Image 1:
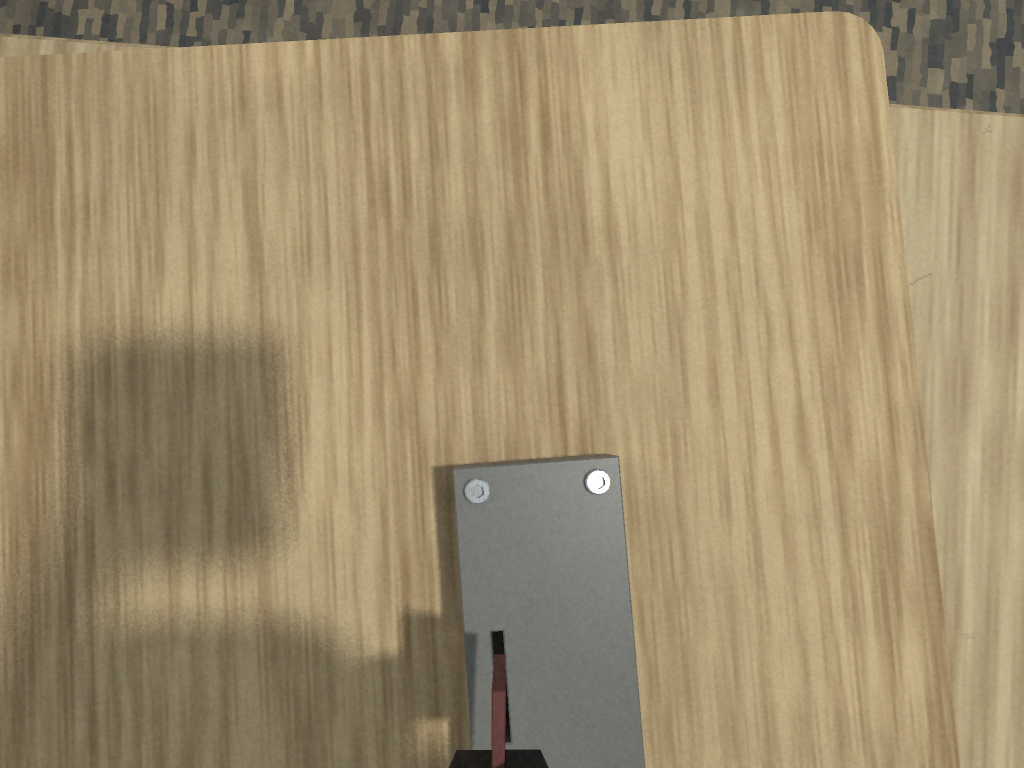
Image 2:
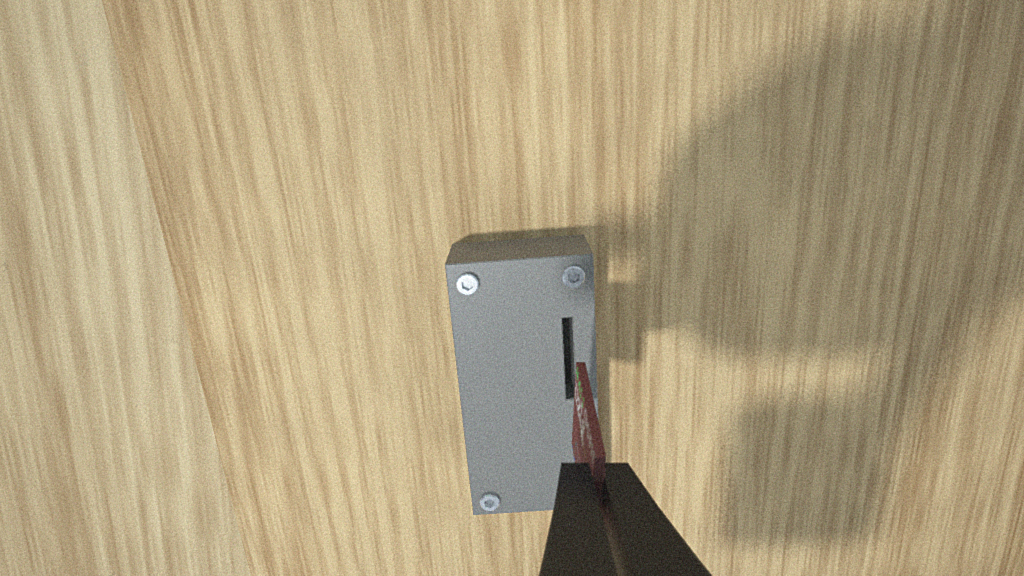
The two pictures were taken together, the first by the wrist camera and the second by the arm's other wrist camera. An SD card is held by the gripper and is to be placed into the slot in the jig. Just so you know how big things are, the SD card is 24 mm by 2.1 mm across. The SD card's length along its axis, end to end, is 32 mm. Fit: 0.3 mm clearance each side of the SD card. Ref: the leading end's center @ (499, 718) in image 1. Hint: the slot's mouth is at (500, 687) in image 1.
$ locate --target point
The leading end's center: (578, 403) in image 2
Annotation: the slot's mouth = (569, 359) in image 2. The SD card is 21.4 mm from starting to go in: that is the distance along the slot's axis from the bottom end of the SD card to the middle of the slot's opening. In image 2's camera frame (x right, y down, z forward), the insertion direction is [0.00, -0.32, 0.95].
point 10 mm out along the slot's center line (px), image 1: (500, 704)
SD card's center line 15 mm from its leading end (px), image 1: (499, 741)
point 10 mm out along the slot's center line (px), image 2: (572, 376)
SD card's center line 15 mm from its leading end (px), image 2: (585, 445)
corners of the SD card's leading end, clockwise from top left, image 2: (576, 361), (585, 361), (579, 442), (571, 442)
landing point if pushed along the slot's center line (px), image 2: (569, 364)
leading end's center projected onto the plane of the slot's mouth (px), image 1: (500, 680)

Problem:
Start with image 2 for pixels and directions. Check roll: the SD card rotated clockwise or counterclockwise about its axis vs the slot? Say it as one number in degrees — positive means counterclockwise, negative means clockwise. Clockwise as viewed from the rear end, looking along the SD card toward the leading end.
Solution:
-4

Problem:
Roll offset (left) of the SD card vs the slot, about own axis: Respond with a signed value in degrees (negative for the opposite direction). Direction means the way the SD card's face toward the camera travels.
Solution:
-4

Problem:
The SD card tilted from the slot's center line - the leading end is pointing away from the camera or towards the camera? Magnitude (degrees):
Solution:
7° towards

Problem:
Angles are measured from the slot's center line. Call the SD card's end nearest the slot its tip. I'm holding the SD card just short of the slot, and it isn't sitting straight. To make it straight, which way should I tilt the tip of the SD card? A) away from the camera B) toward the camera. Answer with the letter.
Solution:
A

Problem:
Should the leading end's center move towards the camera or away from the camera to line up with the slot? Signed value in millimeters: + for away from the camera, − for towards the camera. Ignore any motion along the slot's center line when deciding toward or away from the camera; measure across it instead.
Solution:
-1.5

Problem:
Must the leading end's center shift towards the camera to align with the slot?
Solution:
yes

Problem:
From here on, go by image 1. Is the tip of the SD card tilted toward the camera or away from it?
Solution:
away

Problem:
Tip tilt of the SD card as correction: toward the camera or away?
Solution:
As correction, the tip should be tilted 7° toward the camera.
